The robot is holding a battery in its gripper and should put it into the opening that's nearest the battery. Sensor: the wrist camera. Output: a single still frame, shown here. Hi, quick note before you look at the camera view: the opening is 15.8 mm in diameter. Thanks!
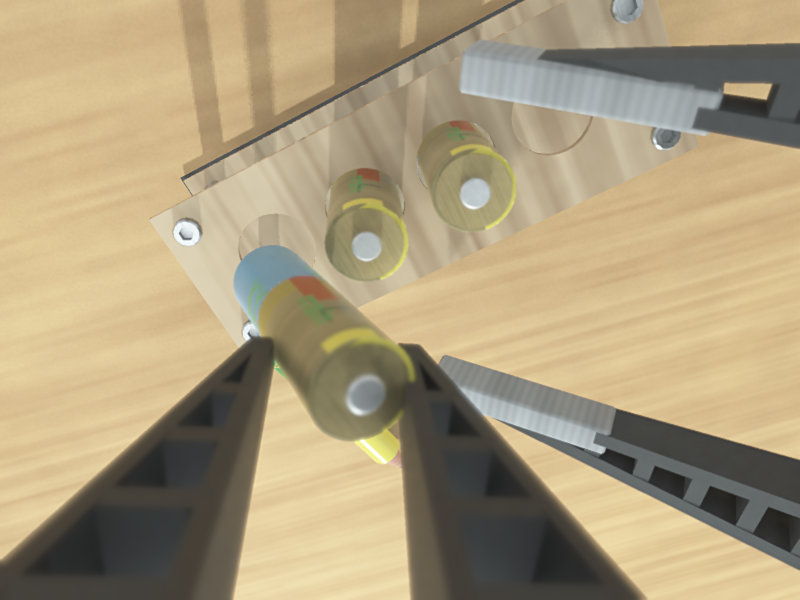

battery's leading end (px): (270, 281)
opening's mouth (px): (277, 250)
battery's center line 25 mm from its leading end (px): (307, 324)
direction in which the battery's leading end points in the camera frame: [-0.39, -0.30, 0.87]
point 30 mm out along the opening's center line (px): (257, 317)
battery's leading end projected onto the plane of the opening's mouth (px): (276, 260)

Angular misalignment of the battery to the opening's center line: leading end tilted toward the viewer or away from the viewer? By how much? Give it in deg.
13° away

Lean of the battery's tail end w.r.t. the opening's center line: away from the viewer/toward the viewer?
toward

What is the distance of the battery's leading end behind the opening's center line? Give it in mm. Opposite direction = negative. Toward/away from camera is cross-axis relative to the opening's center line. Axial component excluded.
2

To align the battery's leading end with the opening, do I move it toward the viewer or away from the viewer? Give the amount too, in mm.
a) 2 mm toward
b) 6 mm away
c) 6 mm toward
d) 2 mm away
a

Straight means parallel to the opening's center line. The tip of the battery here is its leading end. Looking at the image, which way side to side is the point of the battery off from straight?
Left

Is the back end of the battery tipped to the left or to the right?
right
